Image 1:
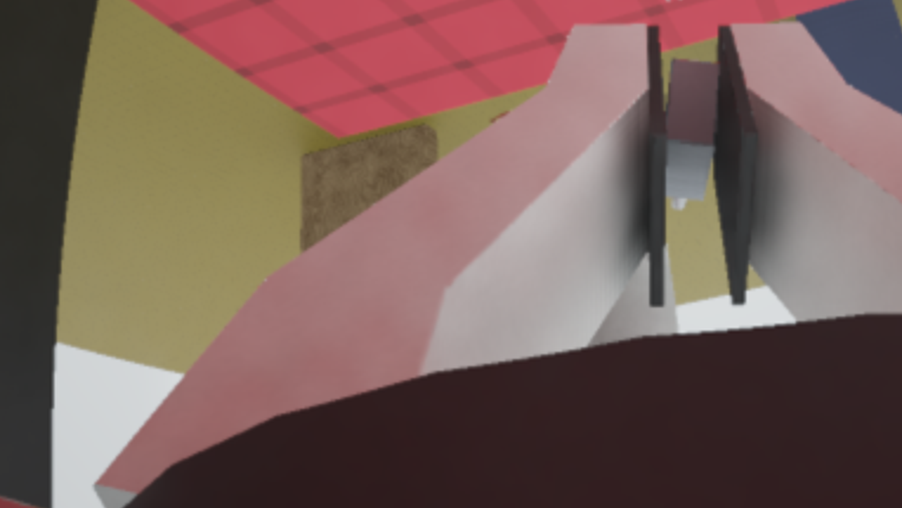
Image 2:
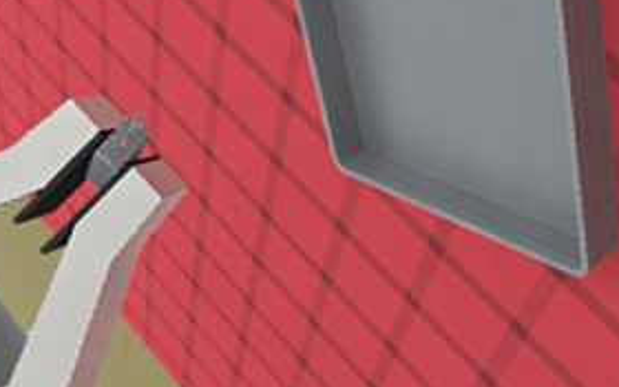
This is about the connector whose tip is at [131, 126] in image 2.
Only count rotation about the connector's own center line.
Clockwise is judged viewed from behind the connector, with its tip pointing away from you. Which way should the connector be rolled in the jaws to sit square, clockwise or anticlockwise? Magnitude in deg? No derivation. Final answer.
Anticlockwise, 7°
